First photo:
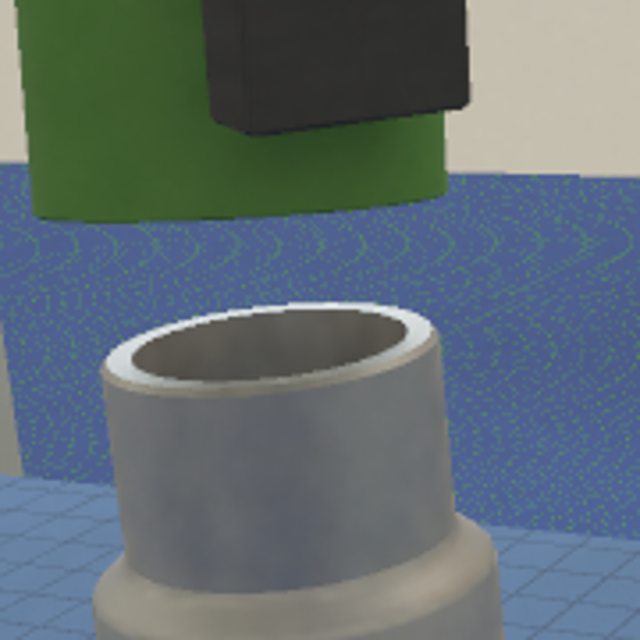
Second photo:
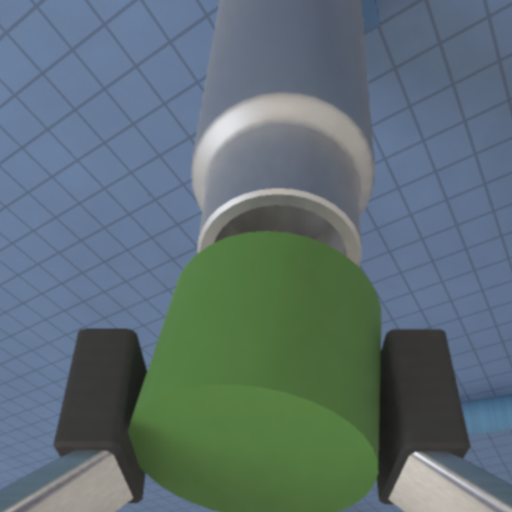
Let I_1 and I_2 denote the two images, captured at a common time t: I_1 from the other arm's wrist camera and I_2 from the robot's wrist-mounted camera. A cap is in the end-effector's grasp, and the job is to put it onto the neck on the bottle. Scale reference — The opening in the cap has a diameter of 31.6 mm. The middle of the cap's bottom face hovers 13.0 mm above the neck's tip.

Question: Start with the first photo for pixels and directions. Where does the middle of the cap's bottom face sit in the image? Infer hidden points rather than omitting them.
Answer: [244, 204]

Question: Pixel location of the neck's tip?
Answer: [270, 342]

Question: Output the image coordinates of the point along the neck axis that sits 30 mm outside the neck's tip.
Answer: [232, 10]

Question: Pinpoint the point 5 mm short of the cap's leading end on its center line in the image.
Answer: [240, 147]

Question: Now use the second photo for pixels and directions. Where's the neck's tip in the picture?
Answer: [278, 261]

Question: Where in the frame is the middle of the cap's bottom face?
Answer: [275, 318]

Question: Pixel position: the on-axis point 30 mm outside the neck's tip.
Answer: [272, 397]

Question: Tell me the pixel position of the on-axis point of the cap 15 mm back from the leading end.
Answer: [264, 384]

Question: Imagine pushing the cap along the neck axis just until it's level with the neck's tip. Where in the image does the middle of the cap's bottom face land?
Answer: [278, 265]

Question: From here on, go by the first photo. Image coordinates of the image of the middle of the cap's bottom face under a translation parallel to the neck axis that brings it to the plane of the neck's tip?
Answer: [260, 344]

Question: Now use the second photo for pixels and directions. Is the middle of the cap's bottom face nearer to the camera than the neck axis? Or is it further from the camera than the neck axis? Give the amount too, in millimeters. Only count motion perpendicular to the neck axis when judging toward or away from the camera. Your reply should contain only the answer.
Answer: 1 mm further

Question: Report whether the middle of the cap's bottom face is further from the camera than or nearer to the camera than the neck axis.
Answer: further

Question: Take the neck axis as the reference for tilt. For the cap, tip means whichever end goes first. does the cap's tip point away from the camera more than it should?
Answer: yes

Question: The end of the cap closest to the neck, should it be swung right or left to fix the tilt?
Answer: It should be swung left.

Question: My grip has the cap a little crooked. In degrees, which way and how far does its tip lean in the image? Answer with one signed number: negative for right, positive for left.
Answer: -5.2°

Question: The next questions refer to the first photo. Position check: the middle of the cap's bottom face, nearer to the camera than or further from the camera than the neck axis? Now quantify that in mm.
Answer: 0 mm

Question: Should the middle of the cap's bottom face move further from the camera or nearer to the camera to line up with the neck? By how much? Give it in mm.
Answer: 0 mm
